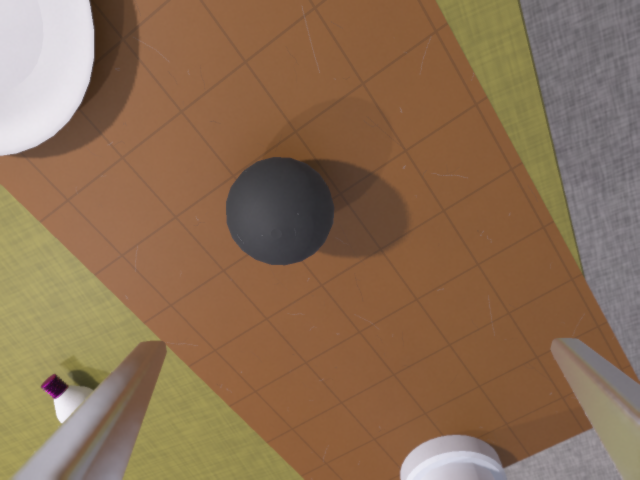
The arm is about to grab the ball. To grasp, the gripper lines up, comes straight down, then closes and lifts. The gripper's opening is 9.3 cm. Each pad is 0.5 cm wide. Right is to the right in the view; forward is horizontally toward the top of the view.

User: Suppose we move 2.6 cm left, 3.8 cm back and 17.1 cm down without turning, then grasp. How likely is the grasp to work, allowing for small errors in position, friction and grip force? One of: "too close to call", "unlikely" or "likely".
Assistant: likely

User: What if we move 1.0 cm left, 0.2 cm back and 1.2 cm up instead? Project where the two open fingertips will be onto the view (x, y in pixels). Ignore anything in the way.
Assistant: [104, 390] and [526, 386]

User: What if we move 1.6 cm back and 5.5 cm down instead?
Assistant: [216, 289] and [475, 288]

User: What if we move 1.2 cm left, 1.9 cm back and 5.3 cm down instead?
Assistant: [180, 299] and [441, 297]
